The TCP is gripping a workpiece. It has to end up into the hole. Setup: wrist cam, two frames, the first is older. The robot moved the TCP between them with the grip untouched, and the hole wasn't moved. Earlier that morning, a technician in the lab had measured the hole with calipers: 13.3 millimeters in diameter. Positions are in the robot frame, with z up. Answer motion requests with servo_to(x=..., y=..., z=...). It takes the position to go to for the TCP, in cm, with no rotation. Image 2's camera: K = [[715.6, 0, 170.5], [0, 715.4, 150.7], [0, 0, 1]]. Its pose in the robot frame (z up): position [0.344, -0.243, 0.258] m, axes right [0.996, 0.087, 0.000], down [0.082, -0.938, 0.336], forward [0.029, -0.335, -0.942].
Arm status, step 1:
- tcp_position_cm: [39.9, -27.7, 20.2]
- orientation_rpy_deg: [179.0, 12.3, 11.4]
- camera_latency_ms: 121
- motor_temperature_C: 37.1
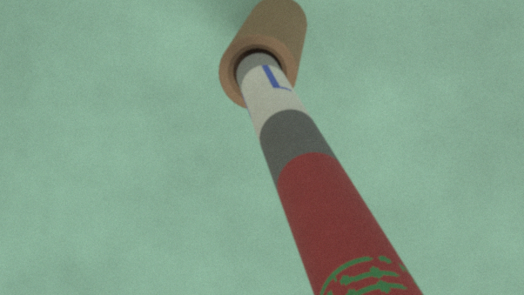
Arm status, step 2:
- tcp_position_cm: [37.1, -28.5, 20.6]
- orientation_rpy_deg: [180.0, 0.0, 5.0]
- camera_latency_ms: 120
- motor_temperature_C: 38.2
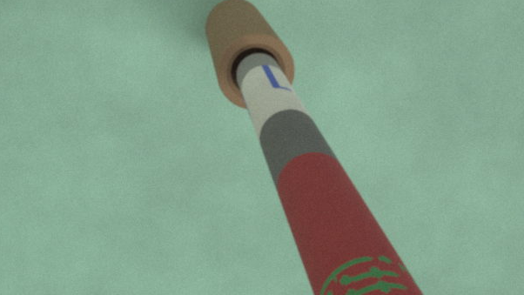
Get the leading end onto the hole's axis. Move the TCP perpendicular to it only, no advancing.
servo_to(x=37.1, y=-28.5, z=20.6)

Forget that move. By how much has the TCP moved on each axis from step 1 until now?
[-2.8, -0.8, 0.4]
